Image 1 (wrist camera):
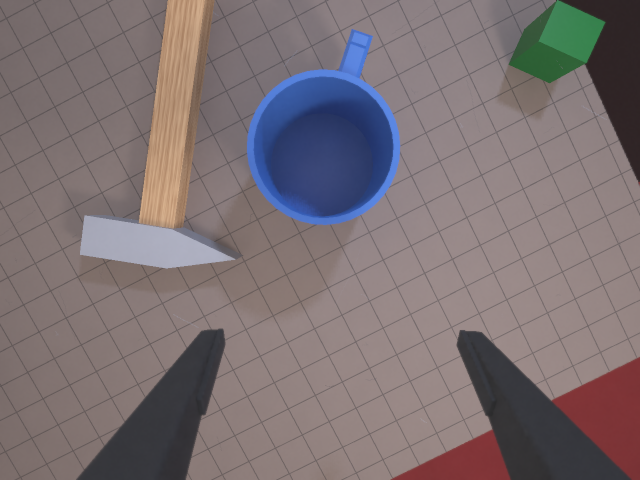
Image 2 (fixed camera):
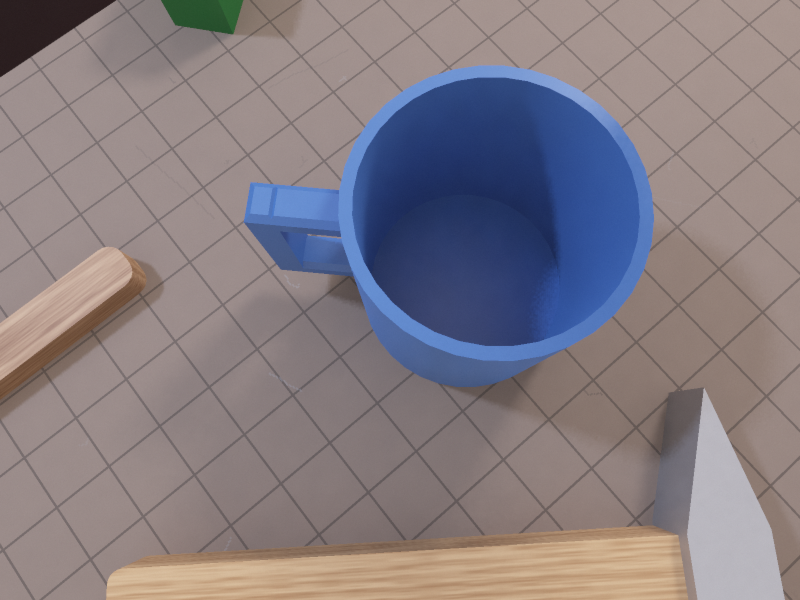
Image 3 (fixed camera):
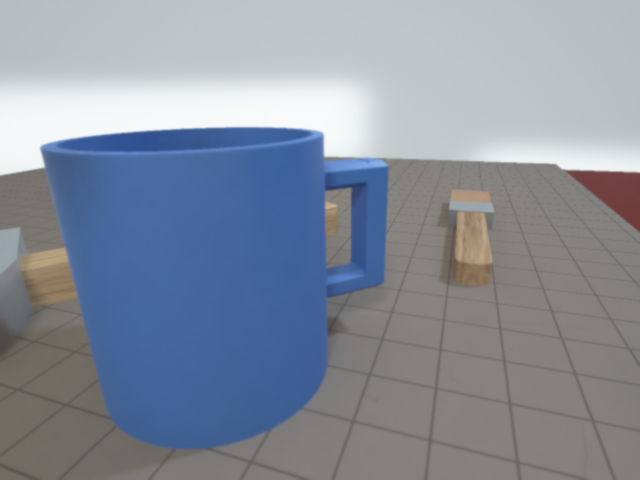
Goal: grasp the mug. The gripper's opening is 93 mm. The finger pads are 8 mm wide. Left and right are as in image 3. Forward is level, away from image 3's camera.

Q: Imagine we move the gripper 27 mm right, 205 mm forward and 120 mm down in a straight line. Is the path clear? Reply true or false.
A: false
